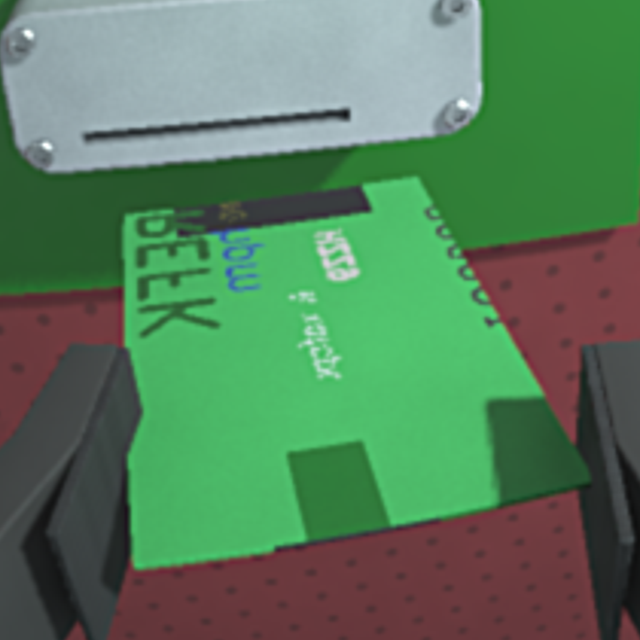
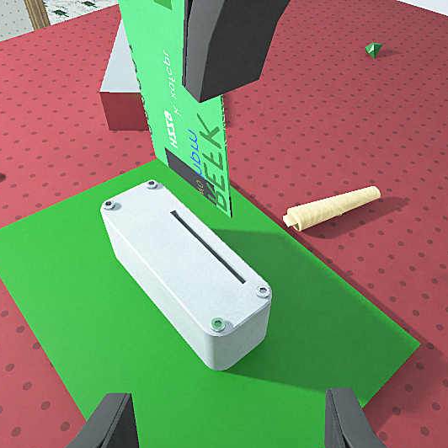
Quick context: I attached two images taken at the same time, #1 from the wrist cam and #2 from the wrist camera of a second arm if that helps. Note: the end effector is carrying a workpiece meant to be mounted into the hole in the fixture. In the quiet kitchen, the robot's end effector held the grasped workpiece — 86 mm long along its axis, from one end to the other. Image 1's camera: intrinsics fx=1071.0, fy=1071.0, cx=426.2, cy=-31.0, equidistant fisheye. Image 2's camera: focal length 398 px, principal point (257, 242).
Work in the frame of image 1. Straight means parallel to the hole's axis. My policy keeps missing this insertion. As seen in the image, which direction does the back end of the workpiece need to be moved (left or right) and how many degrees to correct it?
Left, 3 degrees

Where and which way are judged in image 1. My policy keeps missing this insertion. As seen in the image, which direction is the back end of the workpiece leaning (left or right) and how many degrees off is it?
Right, 3 degrees

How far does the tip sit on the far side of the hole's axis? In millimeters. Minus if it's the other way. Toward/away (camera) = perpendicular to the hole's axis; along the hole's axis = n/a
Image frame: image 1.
0.4

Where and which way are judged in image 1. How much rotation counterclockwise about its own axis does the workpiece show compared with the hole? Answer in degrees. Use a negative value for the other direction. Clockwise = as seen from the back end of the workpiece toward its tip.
0

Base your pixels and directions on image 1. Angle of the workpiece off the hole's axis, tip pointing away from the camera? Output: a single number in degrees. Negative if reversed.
2
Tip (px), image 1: (272, 198)
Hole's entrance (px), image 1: (215, 127)
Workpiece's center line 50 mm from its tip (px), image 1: (317, 357)
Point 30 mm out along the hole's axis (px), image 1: (218, 200)
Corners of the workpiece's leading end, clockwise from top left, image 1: (131, 213), (409, 177), (409, 181), (132, 218)
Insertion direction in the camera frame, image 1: [-0.19, -0.30, 0.93]
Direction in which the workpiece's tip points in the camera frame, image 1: [-0.25, -0.26, 0.93]
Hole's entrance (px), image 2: (206, 244)
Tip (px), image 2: (191, 184)
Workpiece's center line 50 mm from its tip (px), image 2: (171, 69)
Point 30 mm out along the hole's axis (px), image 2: (204, 198)
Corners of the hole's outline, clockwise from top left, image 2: (169, 212), (175, 209), (248, 280), (242, 284)
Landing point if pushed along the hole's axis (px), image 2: (195, 231)
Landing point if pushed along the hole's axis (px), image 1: (262, 126)
